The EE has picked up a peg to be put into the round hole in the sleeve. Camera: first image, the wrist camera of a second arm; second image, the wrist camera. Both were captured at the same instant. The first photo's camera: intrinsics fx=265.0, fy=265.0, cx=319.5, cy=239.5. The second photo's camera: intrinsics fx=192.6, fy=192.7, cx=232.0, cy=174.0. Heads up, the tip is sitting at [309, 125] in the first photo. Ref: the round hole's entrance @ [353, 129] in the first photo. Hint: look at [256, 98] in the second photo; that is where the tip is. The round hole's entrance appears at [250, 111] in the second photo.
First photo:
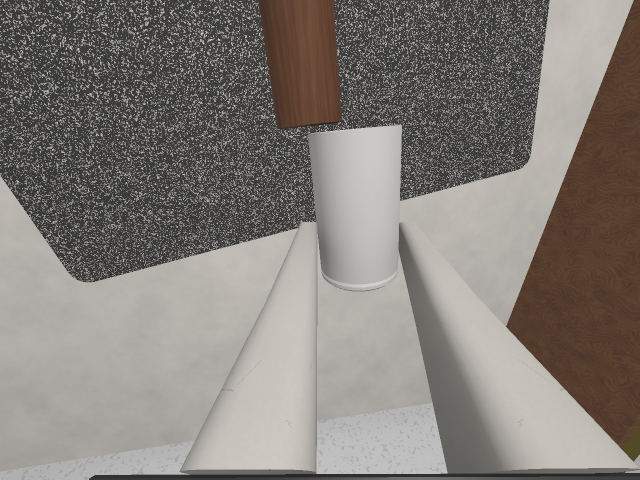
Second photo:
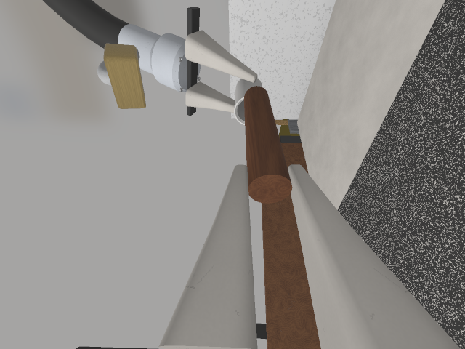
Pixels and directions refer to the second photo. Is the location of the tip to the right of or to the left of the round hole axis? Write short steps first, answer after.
Tip at [256, 98], round hole at [250, 111]
Gap along the axis ≈ 2.6 mm
Pushed straight in, it lands at [255, 97]
Its miss has a component of 7.0 px to the right
Scale that way ≈ 1.04 px/mm
Offset = 7.0 / 1.04 = 6.7 mm
Final answer: right
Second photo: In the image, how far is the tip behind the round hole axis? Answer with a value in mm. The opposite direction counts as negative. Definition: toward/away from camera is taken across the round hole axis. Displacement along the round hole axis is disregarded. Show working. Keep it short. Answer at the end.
The second photo: tip at [256, 98], round hole at [250, 111]
The first photo: tip at [309, 125], round hole at [353, 129]
Let g be the gap along the axis, d the offset away from the second photo's camera, and s the offset to the right in the second photo
s ≈ 6.7 mm
In the second photo it looks -11.2 mm out along the axis: 0.46 g + 0.89 d - 0.03 s = -11.2
In the first photo it looks 2.6 mm out along the axis: 1.0 g + 0.01 s = 2.6
Solving: g = 2.5 mm, d = -13.7 mm
Final answer: -13.7
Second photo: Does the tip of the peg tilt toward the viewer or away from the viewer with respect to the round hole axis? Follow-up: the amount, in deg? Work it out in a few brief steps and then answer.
If it were straight, the peg would be seen about 24° from end-on
It's seen about 24° from end-on
Its rear end leans 24 - 24 = 0°
Final answer: 0°
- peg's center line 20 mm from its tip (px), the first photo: [302, 58]
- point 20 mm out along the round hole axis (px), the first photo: [351, 61]
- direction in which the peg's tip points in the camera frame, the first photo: [0.11, 0.92, 0.37]
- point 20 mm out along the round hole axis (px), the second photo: [250, 122]
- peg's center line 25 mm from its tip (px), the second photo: [257, 111]
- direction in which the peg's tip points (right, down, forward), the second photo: [0.02, -0.70, 0.71]
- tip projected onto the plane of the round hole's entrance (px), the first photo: [310, 133]
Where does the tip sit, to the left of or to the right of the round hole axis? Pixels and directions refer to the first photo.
left
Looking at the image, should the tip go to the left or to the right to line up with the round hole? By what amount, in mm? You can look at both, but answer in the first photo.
15.2 mm right
